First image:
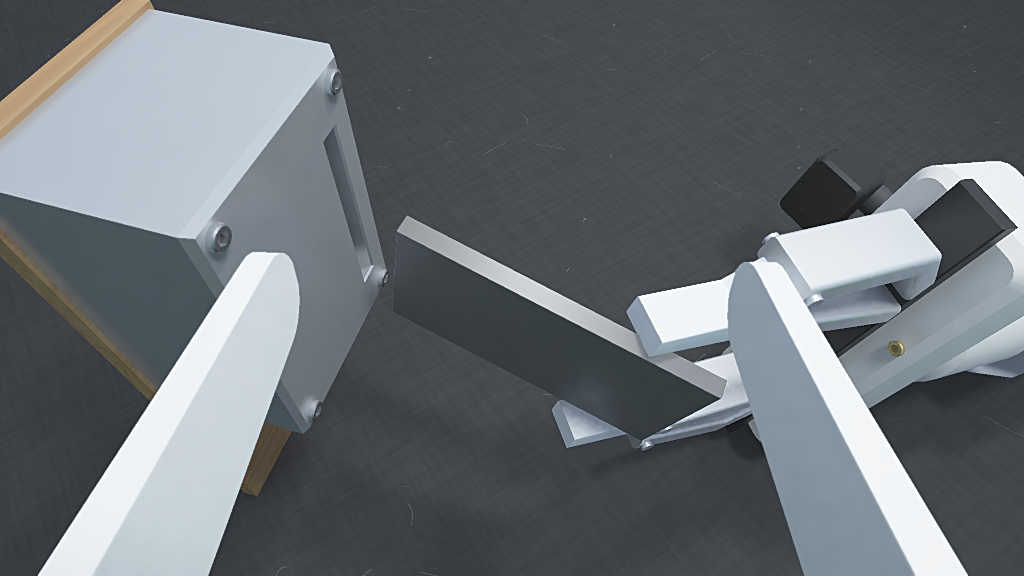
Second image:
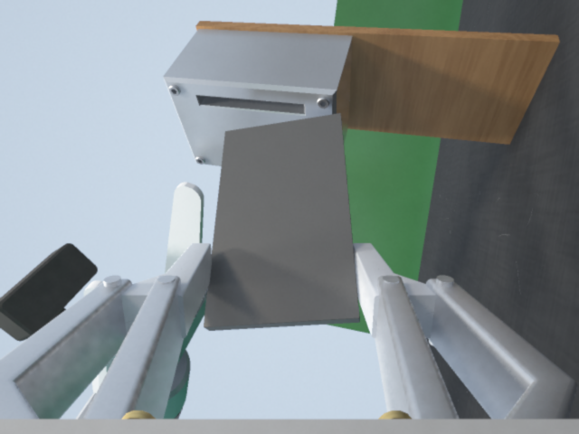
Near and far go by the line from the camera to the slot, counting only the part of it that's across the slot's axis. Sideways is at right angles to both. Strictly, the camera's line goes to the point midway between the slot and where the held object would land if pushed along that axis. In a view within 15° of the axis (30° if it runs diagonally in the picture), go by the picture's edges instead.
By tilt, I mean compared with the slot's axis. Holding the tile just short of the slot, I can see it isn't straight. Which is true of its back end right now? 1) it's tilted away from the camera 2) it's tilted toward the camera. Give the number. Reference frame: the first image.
1

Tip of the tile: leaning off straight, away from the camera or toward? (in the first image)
Toward

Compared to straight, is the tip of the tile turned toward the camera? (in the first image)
Yes

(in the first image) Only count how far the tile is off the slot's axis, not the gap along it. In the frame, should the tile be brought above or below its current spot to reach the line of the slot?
Above

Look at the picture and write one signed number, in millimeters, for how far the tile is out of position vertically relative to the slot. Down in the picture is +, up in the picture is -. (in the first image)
+12.1 mm

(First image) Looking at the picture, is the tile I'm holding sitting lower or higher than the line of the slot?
lower

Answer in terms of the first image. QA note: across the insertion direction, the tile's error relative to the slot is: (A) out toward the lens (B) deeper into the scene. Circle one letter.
B

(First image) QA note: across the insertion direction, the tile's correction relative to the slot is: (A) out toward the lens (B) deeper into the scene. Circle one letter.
A

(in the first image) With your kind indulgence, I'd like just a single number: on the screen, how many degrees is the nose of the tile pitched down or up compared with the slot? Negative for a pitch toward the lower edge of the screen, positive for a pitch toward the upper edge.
+14°

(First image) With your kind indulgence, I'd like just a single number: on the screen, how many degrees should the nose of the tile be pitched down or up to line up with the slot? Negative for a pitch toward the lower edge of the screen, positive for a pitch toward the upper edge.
-14°

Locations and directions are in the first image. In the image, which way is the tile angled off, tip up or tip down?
Tip up
